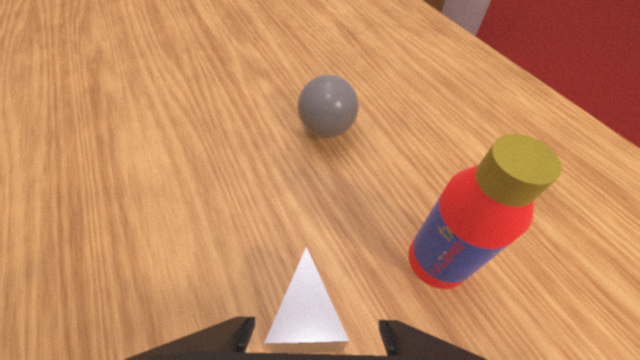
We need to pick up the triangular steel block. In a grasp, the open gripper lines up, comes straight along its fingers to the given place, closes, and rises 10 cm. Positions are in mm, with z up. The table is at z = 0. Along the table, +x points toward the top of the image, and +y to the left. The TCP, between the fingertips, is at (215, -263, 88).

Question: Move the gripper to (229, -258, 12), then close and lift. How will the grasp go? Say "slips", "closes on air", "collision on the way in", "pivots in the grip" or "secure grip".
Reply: secure grip

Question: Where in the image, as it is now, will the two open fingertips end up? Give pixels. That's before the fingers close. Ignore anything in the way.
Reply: (269, 323) and (347, 324)

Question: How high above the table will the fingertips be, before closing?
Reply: 12 mm

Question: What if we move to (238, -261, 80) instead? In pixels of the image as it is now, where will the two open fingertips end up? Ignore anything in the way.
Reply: (258, 269) and (364, 272)

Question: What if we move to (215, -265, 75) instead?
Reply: (264, 327) and (377, 330)

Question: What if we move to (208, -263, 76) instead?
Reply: (258, 345) and (375, 348)

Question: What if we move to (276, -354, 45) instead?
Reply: (424, 229) and (502, 231)

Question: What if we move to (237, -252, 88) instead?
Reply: (236, 265) and (347, 267)

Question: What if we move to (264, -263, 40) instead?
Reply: (277, 251) and (356, 252)

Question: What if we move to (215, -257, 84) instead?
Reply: (242, 322) and (362, 325)
